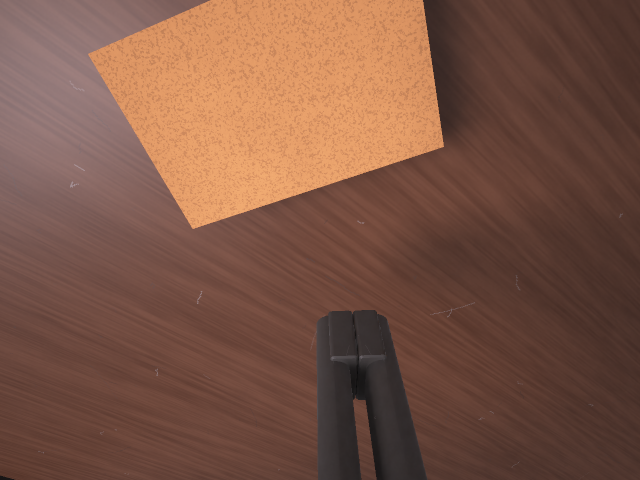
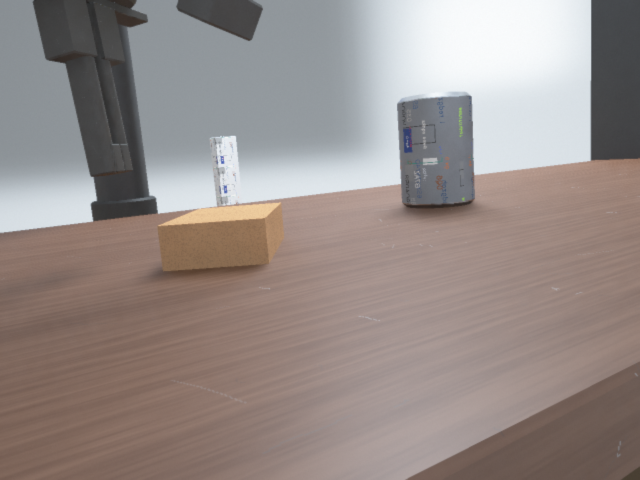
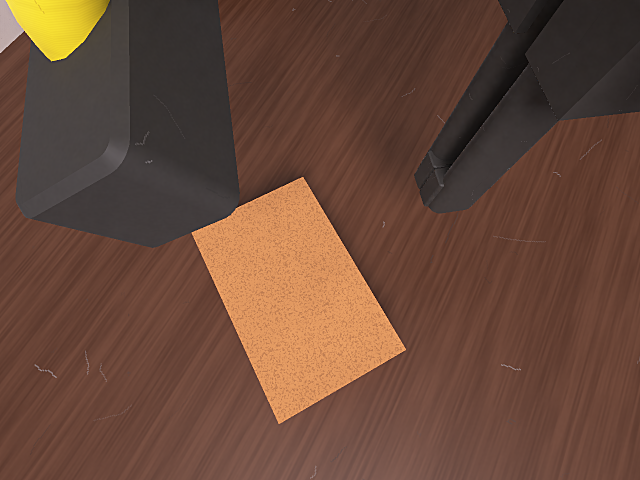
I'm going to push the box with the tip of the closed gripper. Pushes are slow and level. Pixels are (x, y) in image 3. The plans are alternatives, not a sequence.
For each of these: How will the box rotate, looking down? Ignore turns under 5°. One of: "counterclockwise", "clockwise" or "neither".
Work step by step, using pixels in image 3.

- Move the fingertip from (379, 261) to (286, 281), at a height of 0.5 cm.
Center of mass: (294, 292)
Looking along the push, its line passes 0.9 cm right of the center of mass.
Pushing on the right turns it counterclockwise.
Answer: counterclockwise

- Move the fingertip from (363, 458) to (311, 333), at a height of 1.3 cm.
Center of mass: (294, 292)
The line of the push goes through the center of mass.
That leaves almost no lever to turn it.
Answer: neither

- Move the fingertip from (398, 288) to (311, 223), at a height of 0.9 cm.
Center of mass: (294, 292)
Looking along the push, its line passes 3.6 cm right of the center of mass.
Pushing on the right turns it counterclockwise.
Answer: counterclockwise

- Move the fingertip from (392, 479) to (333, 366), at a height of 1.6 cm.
Center of mass: (294, 292)
The line of the push goes through the center of mass.
That leaves almost no lever to turn it.
Answer: neither

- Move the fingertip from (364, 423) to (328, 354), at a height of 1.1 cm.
Center of mass: (294, 292)
Looking along the push, its line passes 0.1 cm right of the center of mass.
That leaves almost no lever to turn it.
Answer: neither

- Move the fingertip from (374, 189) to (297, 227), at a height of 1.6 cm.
Center of mass: (294, 292)
Looking along the push, its line passes 3.0 cm right of the center of mass.
Pushing on the right turns it counterclockwise.
Answer: counterclockwise
